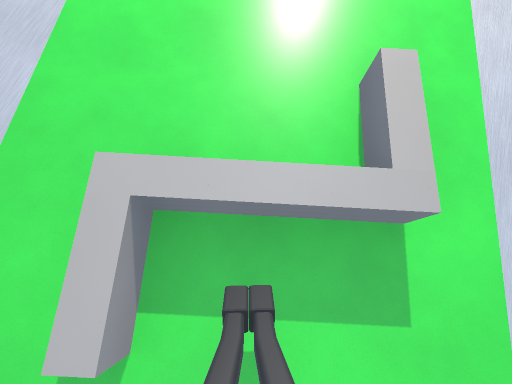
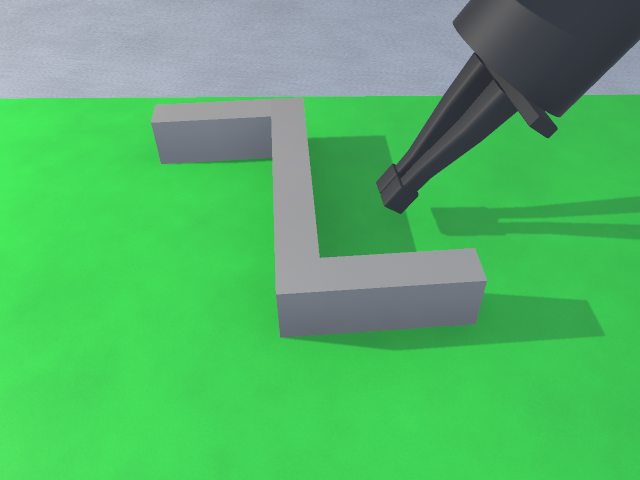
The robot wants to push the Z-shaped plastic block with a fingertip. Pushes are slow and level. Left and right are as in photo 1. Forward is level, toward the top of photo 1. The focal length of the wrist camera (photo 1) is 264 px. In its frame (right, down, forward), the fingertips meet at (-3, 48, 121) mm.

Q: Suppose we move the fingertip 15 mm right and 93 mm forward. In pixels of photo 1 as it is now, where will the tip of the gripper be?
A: (276, 118)

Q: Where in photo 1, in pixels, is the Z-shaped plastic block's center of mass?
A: (263, 190)

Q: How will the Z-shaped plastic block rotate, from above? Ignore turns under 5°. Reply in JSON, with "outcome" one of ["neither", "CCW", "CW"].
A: {"outcome": "neither"}

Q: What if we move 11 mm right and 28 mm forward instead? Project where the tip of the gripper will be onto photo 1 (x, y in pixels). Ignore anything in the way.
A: (271, 234)

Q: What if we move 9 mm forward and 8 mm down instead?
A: (248, 275)

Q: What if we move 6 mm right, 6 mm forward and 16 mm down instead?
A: (260, 281)

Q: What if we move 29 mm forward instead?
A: (249, 232)

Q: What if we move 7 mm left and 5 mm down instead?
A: (233, 295)
